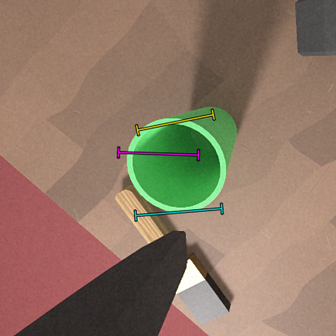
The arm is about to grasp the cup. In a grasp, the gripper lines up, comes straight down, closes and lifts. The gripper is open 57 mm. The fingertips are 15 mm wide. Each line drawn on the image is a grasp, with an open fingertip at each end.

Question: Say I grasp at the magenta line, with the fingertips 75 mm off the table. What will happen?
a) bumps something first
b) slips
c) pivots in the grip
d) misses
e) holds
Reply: e
